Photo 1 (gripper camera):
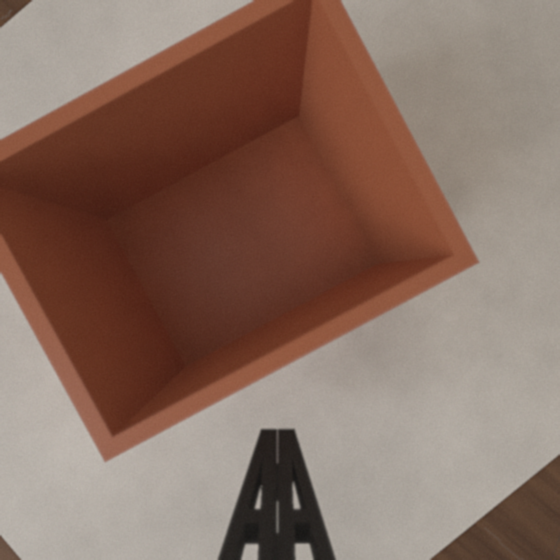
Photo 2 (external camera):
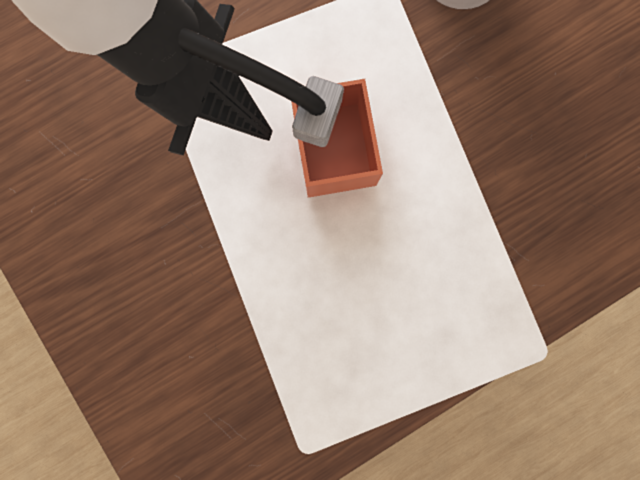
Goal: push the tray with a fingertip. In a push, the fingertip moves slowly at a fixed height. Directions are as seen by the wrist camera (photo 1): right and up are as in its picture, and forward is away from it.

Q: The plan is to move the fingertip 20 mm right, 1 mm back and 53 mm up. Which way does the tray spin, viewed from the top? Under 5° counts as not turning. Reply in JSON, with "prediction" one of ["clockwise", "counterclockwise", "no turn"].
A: {"prediction": "counterclockwise"}

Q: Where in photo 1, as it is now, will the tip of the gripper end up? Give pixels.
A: (339, 273)

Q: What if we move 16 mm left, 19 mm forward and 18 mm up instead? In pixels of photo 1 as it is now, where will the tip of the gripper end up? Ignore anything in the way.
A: (235, 367)
